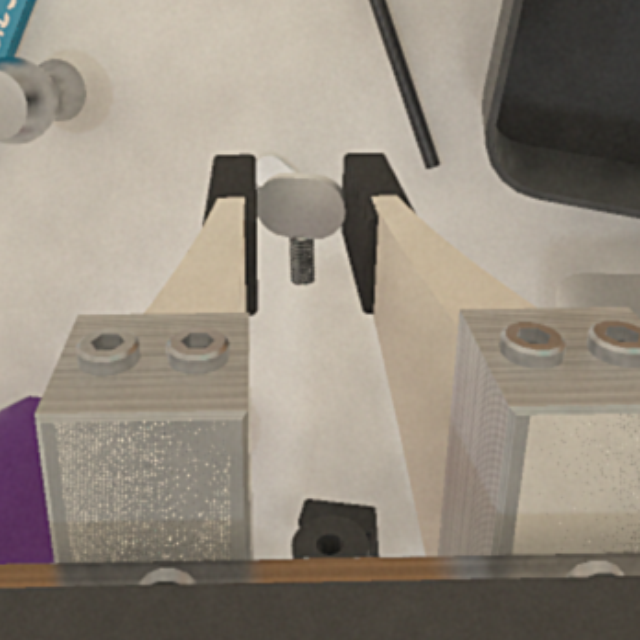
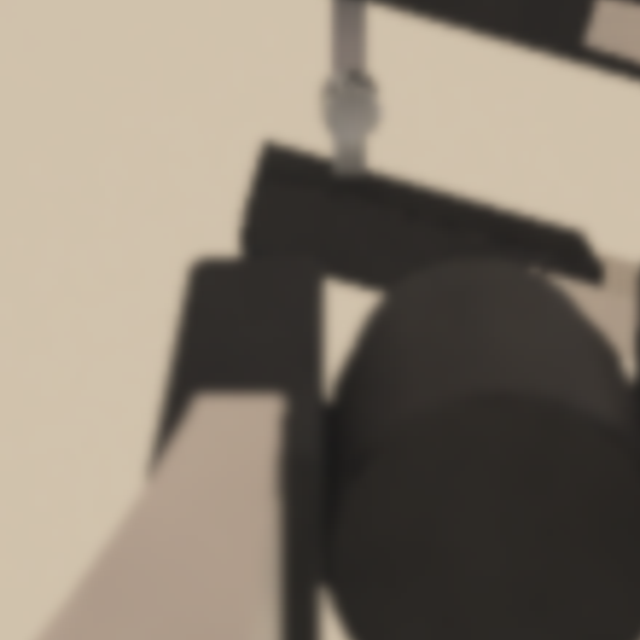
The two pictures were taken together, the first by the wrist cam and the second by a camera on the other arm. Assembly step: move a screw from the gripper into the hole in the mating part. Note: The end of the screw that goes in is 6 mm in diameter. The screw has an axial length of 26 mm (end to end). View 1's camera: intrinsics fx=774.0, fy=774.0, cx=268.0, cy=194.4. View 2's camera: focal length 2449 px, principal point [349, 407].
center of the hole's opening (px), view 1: [329, 544]
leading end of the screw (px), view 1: [302, 280]
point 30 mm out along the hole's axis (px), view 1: [320, 446]
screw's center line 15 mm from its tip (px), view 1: [301, 220]
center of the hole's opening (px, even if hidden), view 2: [474, 381]
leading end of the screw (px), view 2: [351, 114]
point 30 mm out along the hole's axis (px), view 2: [458, 260]
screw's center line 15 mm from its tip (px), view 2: [349, 89]
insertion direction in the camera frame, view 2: [0.00, 0.36, -0.93]
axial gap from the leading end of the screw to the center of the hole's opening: 69.1 mm
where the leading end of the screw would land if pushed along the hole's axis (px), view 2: [352, 343]
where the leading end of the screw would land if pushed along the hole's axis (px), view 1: [325, 515]

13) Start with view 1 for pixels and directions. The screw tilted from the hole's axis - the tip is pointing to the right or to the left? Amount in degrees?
4° left

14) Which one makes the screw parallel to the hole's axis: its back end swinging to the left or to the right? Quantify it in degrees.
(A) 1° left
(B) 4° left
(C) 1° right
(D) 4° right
B

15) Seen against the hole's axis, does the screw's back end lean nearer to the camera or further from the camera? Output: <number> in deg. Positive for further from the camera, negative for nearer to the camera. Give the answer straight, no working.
0

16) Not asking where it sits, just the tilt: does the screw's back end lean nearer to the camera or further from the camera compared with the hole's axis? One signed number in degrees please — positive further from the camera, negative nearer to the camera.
0

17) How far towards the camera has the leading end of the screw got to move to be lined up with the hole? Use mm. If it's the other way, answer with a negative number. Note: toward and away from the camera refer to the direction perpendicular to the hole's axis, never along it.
9.6

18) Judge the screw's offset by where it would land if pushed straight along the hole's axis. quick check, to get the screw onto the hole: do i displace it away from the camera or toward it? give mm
toward the camera, 9.6 mm

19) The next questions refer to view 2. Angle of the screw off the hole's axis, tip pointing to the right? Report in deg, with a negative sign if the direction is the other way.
1

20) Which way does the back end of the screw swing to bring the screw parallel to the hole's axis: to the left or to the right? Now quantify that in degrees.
1° right

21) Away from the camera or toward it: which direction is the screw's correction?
Away from the camera.

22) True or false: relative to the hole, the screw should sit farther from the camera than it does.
True
